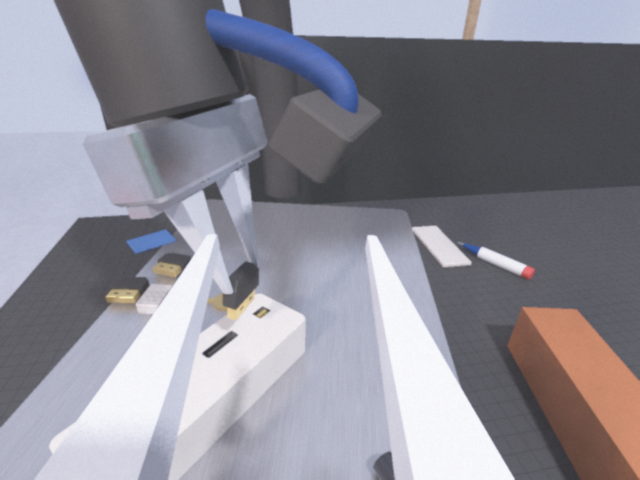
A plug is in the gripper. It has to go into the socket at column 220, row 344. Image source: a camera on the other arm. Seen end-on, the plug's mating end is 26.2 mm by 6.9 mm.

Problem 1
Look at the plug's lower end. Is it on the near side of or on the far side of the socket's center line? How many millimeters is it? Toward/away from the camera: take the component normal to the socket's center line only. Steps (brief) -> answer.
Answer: Lower end at (241, 307), socket at (220, 344)
Gap along the axis ≈ 21.2 mm
Pushed straight in, it lands at (244, 330)
Its miss has a component of 8.7 px to the far side
Scale that way ≈ 1.01 px/mm
Offset = 8.7 / 1.01 = 8.6 mm
=> far side, 8.6 mm
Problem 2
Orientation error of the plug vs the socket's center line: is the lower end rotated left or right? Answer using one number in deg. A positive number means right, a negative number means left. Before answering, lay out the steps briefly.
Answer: Lower end at (241, 307)
30 mm back along its center line: (241, 271)
If it were straight, that would be at (237, 271)
The difference has a component of 3.8 px right
At about 1.58 px/mm, that's 3.8 / 1.58 = 2.4 mm
Its upper end leans asin(2.4 / 30) = 5° that way, so its lower end points left
=> -5
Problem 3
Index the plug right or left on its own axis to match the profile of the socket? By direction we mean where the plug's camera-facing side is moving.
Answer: left
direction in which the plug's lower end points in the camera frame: [-0.10, 0.87, 0.49]
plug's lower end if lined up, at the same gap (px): (216, 320)
